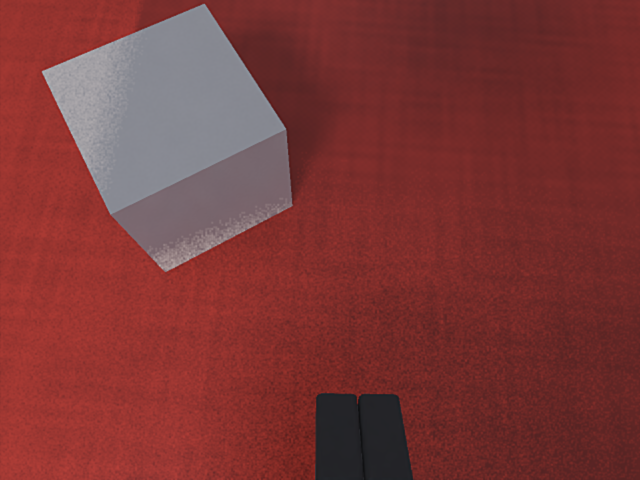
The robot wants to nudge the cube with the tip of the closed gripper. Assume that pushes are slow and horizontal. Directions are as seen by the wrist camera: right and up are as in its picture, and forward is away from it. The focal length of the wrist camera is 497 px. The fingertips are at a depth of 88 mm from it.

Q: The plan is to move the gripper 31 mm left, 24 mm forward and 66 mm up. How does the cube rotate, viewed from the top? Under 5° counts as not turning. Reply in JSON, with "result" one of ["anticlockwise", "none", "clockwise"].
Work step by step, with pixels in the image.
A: The push goes from (356, 407) to (209, 76).
In the image, it goes mostly up.
The center of mass is at (183, 147). Projected to the push's height, it's at (167, 112).
The push's line passes right of the center of mass.
Pushing up, right of the center of mass, turns it counterclockwise.
Answer: {"result": "anticlockwise"}
